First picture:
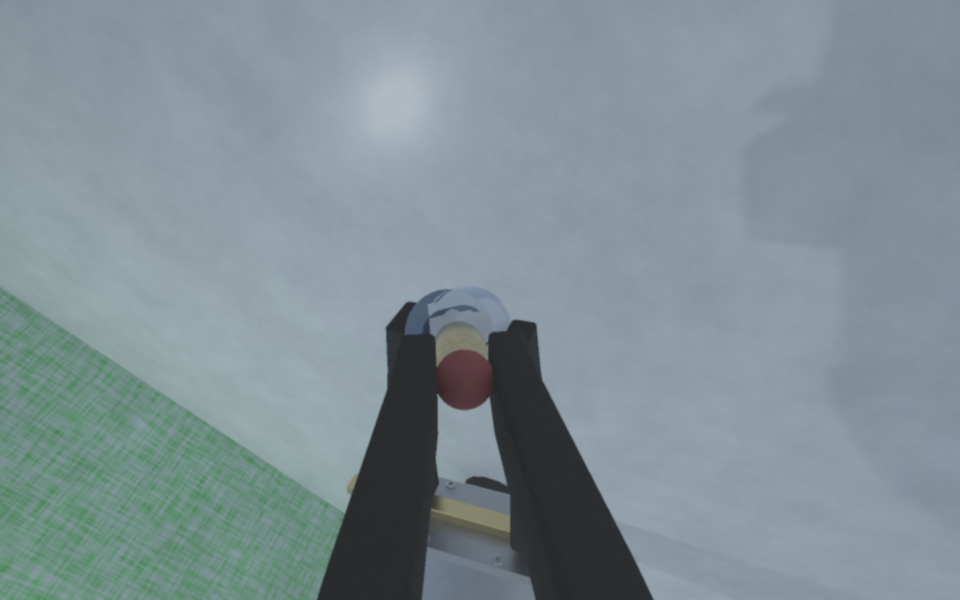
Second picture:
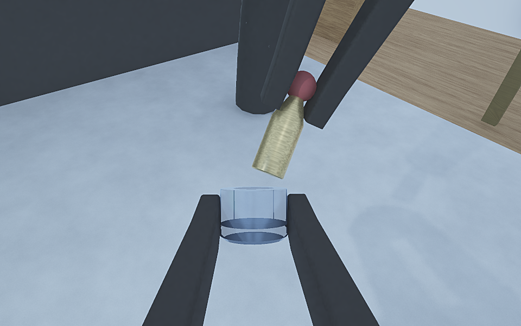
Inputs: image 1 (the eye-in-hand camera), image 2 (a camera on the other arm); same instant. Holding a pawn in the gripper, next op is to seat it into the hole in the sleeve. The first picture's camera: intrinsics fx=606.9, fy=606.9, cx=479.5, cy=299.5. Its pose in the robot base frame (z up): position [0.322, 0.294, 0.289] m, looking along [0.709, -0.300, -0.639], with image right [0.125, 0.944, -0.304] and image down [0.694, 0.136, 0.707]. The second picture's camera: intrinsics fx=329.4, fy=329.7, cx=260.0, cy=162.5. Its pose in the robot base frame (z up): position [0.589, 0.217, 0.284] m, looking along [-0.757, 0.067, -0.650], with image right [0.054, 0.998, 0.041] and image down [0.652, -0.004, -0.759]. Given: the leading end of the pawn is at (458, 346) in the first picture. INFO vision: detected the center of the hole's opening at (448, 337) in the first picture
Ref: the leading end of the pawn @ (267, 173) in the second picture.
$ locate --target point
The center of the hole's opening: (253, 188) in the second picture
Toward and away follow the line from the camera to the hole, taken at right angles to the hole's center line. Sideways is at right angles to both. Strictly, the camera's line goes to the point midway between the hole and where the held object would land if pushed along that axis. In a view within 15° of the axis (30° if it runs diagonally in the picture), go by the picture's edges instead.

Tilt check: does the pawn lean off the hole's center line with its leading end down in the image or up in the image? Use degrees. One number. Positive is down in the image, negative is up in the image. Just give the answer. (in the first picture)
-10
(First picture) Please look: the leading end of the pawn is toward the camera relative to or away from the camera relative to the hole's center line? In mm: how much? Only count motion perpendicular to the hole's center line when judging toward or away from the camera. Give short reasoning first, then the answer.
The first picture: leading end at (458, 346), hole at (448, 337)
The second picture: leading end at (267, 173), hole at (253, 188)
Let g be the gap along the axis, d the offset away from the first picture's camera, and s the offset downward in the first picture
s ≈ 4.0 mm
In the first picture it looks -2.2 mm out along the axis: 0.38 g + 0.92 d - 0.02 s = -2.2
In the second picture it looks 7.0 mm out along the axis: 1.0 g - 0.03 d - 0.05 s = 7.0
Solving: g = 7.0 mm, d = -5.2 mm
Answer: 5.2 mm toward
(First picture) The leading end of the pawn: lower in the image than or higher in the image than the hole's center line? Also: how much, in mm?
4.0 mm lower
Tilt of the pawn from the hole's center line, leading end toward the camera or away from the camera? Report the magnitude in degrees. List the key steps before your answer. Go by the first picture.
Leading end at (458, 346)
50 mm back along its center line: (465, 383)
If it were straight, that would be at (389, 375)
The difference has a component of 62.0 px toward the camera
At about 3.72 px/mm, that's 62.0 / 3.72 = 16.7 mm
Its back end leans asin(16.7 / 50) = 20° that way, so its leading end points away from the camera
Answer: 20° away
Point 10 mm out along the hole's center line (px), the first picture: (437, 341)
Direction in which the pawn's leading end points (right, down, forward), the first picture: [-0.06, -0.10, 0.99]
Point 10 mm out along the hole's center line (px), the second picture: (253, 167)
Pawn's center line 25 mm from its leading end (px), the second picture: (285, 126)
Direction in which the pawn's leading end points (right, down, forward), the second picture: [-0.37, 0.93, -0.05]
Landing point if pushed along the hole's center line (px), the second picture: (267, 188)
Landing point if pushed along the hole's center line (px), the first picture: (466, 343)
